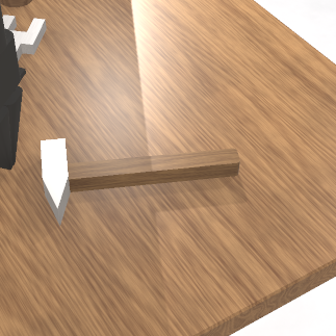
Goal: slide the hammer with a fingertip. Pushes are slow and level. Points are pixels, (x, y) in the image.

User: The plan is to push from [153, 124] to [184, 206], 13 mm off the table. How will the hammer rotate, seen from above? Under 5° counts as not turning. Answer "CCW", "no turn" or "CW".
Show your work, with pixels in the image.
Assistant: In the image, it goes mostly down.
The center of mass is at [66, 174].
The push's line passes right of the center of mass.
Pushing down, right of the center of mass, turns it clockwise.
Answer: CW
